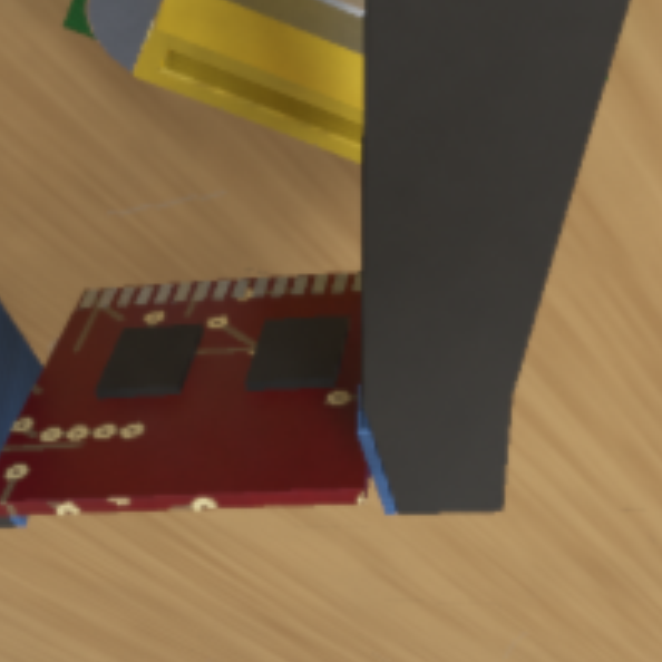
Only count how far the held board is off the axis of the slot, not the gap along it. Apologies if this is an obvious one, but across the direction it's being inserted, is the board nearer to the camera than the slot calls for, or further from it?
further
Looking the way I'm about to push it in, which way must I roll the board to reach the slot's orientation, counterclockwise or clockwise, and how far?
Clockwise, 33.8°.
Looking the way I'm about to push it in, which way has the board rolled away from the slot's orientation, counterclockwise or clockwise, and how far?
Counterclockwise, 33.8°.
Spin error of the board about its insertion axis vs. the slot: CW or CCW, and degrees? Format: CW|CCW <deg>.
CCW 33.8
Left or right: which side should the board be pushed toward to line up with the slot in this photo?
right
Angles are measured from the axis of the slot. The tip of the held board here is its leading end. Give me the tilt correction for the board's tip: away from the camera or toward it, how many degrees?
Toward the camera, 26.7°
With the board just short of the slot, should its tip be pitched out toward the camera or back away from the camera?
Out toward the camera
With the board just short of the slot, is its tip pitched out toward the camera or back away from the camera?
Back away from the camera
